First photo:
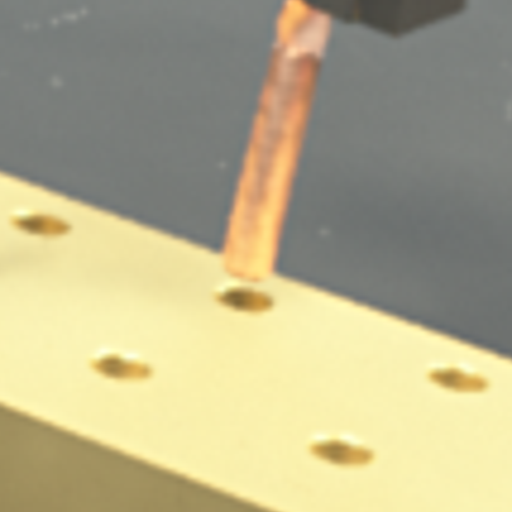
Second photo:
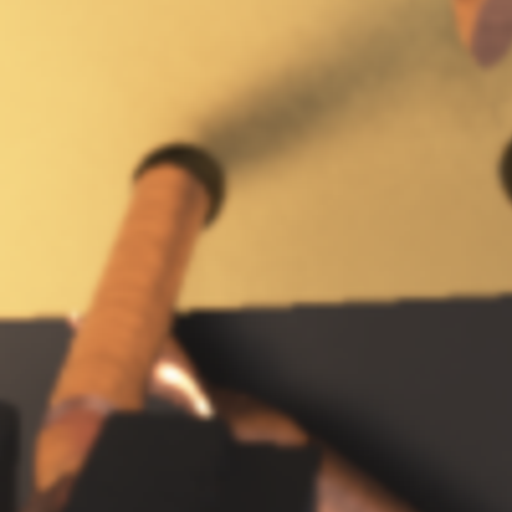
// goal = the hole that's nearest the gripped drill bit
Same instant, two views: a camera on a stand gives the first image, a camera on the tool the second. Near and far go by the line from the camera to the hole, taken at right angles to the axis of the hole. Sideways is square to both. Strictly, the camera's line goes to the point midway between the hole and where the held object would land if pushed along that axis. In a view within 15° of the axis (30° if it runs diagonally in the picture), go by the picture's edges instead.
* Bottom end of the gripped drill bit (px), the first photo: [244, 274]
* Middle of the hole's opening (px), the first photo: [243, 299]
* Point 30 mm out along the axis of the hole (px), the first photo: [284, 63]
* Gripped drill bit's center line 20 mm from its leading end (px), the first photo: [283, 114]
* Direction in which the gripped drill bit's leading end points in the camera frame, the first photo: [-0.21, 0.94, 0.26]
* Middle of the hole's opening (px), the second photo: [178, 190]
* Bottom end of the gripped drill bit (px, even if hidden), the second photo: [170, 198]
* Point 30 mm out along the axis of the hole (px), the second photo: [93, 389]
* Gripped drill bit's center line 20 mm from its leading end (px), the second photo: [113, 359]
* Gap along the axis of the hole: 3 mm
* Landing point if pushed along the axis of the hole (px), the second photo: [179, 179]
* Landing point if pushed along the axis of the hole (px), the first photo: [239, 300]

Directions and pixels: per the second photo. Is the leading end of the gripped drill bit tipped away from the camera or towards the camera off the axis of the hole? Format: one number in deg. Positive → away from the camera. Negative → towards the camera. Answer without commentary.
-6

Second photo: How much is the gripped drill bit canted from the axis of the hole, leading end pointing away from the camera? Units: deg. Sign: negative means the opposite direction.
-6

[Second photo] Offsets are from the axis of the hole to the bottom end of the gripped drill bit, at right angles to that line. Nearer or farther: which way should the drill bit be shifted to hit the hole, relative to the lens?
Farther

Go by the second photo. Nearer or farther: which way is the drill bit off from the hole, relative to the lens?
Nearer

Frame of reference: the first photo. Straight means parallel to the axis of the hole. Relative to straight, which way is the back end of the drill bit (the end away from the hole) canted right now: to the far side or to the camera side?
Far side

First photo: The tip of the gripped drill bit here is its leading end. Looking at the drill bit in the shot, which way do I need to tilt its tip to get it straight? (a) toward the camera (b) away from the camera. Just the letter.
b
